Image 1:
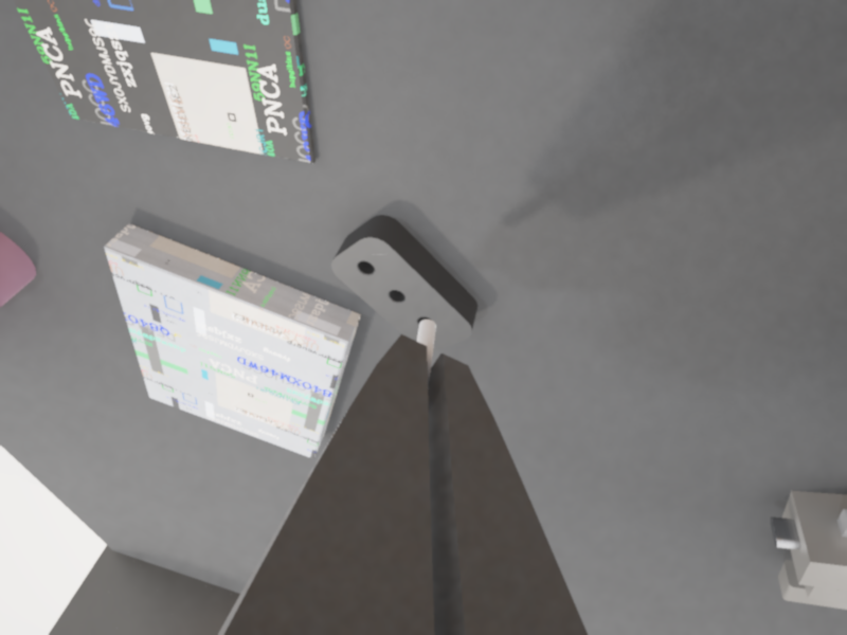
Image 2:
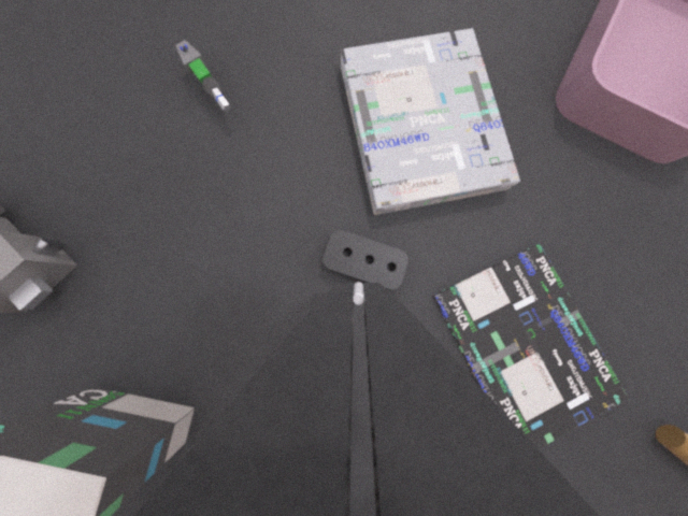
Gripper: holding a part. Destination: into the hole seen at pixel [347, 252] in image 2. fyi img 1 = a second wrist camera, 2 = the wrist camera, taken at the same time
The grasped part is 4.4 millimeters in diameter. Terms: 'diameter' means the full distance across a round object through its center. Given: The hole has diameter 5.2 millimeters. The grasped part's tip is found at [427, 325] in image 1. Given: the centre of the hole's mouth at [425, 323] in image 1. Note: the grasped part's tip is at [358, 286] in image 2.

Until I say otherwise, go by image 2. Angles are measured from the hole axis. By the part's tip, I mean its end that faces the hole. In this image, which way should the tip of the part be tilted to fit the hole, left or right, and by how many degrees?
Left, 3.7 degrees
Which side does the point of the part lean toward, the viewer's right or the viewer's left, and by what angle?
The viewer's right, 3.7°
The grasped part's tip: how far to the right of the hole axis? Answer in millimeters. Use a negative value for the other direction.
5.0
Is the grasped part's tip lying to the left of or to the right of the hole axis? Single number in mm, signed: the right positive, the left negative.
5.0
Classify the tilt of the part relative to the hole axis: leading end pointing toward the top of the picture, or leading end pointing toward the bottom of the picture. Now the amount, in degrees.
up, 10.1°
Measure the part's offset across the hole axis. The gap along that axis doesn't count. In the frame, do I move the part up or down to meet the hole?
up
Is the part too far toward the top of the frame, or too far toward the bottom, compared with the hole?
Too far toward the bottom
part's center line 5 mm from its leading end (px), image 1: [426, 338]
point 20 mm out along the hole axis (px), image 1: [408, 372]
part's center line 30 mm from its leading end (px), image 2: [358, 298]
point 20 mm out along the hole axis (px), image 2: [348, 246]
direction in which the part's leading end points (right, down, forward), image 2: [0.04, -0.03, 1.00]
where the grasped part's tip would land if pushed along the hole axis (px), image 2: [356, 287]
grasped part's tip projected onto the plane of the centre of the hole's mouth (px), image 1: [442, 280]
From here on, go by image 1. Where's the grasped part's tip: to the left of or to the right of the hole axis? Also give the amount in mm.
right, 0.9 mm
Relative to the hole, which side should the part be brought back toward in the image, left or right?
Left
